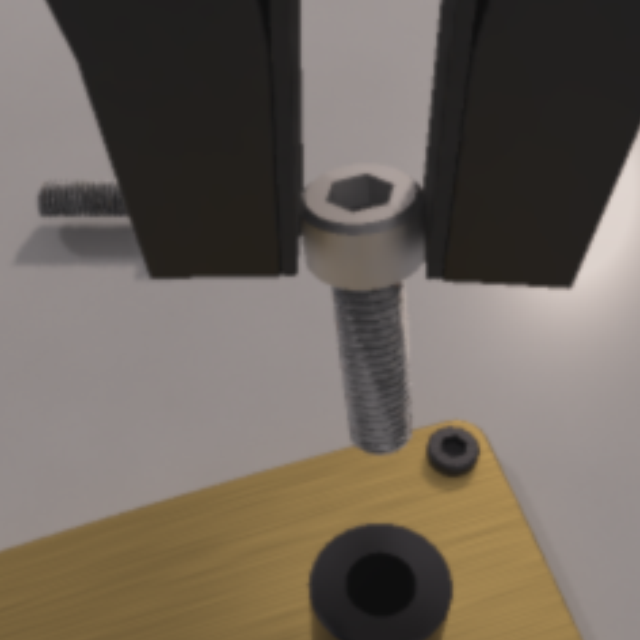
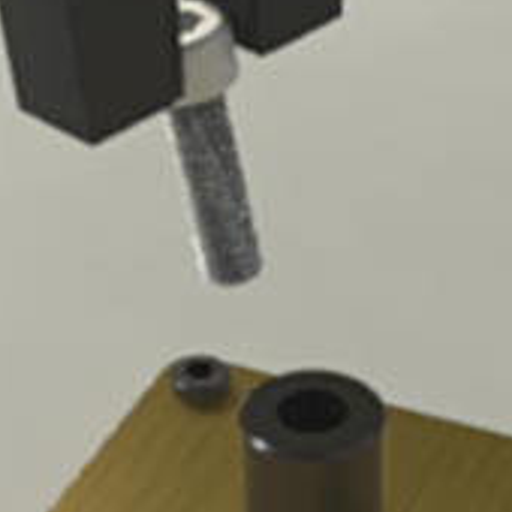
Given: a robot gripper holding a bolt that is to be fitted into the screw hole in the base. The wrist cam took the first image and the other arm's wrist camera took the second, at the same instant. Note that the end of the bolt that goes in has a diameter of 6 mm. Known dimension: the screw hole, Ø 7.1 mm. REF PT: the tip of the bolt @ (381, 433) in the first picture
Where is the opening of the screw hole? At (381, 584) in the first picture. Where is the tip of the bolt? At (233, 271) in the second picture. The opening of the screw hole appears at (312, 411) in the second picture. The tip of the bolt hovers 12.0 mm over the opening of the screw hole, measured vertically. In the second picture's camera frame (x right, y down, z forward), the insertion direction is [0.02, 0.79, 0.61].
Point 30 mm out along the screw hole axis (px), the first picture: (399, 399)
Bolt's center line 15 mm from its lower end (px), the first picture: (370, 309)
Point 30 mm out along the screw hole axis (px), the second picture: (309, 141)
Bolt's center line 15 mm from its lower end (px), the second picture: (201, 135)
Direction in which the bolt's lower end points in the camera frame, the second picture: [0.19, 0.79, 0.58]
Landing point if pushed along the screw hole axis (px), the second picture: (237, 372)
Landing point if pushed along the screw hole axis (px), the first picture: (376, 499)

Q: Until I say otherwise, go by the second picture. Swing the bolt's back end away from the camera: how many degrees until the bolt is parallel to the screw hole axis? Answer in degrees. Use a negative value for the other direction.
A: -1.4

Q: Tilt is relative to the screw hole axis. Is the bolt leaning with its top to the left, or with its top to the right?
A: Top to the left

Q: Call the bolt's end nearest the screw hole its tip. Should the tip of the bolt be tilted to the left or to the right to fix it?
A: The tip should be tilted to the left.

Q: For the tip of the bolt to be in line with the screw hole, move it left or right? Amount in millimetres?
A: 7 mm right

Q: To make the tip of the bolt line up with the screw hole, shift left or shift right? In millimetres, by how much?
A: 7 mm right

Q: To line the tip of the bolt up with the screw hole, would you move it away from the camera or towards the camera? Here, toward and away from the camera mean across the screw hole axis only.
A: Towards

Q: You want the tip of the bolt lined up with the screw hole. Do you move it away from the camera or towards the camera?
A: Towards

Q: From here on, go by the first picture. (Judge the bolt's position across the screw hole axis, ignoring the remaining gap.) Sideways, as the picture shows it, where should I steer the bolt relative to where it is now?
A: Further right

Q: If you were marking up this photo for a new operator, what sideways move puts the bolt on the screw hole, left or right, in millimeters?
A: Right, 1 mm
